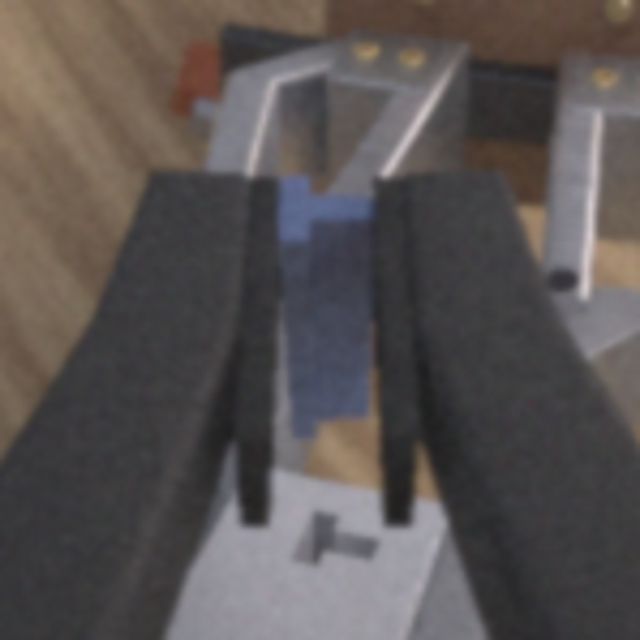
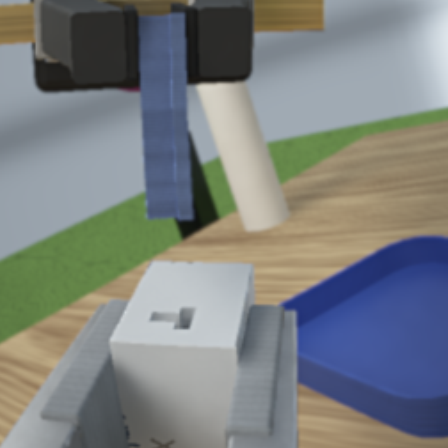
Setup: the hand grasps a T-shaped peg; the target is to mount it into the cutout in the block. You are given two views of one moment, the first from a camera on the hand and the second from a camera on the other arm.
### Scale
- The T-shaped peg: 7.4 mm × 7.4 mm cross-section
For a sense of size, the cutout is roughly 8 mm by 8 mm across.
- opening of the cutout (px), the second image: [171, 317]
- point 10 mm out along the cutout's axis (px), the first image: [340, 489]

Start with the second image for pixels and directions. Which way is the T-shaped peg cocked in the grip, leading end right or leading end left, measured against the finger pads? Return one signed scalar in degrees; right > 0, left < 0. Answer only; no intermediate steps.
-1

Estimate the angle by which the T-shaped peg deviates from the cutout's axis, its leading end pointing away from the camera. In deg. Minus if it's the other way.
-11

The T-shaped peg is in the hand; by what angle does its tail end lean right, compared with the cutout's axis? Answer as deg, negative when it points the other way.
1

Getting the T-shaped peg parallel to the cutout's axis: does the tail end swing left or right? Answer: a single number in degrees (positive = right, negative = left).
-1
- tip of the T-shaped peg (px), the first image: [330, 409]
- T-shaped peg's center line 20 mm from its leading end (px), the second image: [162, 96]
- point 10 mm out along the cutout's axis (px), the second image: [166, 269]
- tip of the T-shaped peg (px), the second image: [169, 216]
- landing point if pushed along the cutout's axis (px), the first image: [328, 527]
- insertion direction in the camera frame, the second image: [0.00, 0.97, 0.25]
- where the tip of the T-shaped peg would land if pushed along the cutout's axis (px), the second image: [179, 323]
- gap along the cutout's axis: 20.9 mm
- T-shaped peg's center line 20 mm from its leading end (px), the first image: [327, 298]
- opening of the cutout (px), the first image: [339, 542]

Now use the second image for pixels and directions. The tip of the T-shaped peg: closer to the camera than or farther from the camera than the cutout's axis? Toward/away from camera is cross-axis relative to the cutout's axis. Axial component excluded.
closer

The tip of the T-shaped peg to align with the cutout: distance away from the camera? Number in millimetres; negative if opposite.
2.3

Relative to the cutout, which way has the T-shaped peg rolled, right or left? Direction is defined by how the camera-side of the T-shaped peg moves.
right

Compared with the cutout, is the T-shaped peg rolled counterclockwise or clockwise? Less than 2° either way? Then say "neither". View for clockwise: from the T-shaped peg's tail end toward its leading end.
counterclockwise
